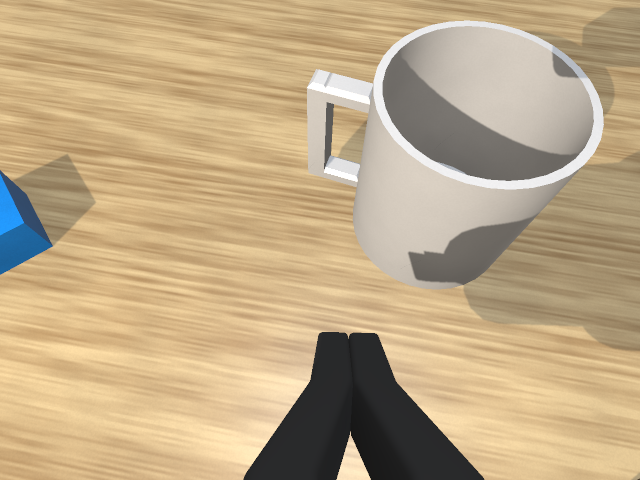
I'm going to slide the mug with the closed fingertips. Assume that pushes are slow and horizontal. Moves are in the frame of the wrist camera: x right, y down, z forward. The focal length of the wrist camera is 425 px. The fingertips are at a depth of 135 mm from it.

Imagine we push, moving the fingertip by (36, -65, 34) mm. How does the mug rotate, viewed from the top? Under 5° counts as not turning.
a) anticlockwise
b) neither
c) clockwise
b

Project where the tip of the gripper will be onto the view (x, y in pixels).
(431, 172)

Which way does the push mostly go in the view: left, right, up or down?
up

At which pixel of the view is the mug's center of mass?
(434, 175)

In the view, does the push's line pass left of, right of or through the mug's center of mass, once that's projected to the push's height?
Through it
